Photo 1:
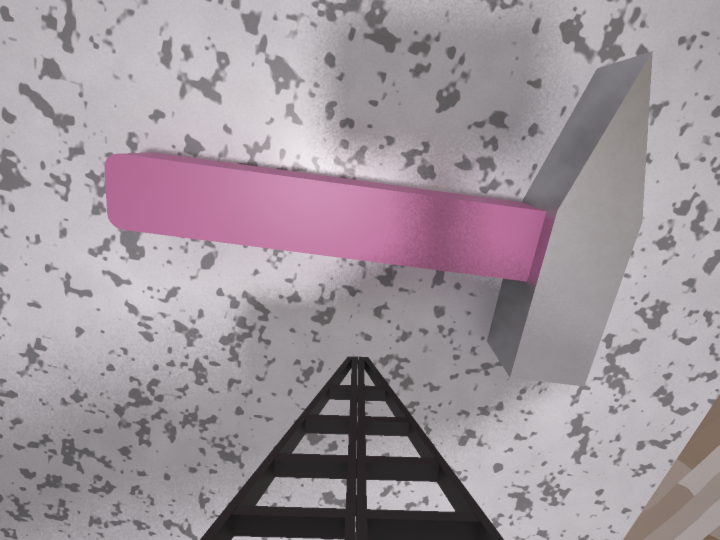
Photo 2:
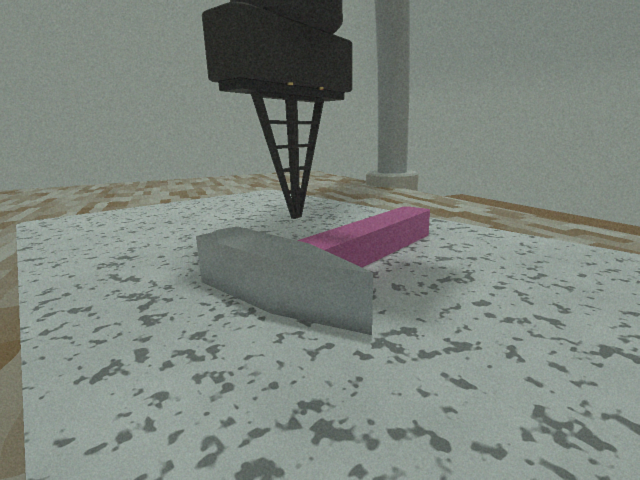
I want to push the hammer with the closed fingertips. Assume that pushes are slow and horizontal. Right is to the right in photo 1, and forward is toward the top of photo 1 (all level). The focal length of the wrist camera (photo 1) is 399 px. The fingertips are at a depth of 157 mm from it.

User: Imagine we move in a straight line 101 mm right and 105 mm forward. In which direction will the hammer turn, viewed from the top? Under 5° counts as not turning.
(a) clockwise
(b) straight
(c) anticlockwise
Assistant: a

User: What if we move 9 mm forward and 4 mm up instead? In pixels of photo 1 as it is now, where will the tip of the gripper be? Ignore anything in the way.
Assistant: (357, 346)
